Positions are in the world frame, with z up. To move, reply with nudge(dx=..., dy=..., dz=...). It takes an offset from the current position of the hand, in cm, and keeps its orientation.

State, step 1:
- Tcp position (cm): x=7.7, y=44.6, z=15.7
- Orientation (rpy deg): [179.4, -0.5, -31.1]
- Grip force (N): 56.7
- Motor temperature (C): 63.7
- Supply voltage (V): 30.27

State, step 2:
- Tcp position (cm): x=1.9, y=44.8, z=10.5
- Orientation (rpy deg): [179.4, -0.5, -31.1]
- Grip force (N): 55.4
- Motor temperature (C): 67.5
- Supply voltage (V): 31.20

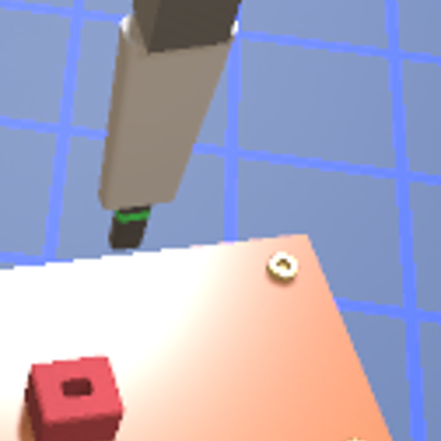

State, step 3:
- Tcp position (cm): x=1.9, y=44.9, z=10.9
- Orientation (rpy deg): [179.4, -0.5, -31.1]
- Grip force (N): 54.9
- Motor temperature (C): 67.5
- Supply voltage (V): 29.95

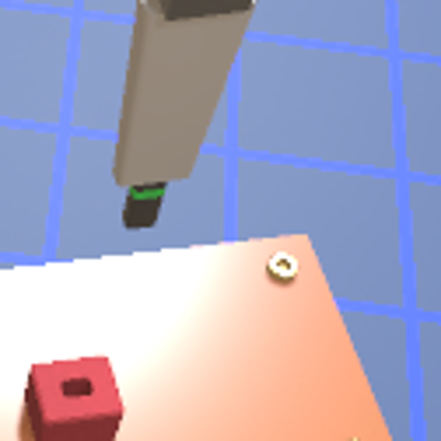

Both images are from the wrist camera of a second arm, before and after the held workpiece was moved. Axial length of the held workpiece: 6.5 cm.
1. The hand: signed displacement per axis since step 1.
x=-5.8, y=0.3, z=-4.8
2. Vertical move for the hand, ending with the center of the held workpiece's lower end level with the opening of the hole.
nudge(dx=0.0, dy=0.0, dz=-2.7)
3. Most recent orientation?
[179.4, -0.5, -31.1]
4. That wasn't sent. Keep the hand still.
nudge(dx=0.0, dy=0.0, dz=0.0)
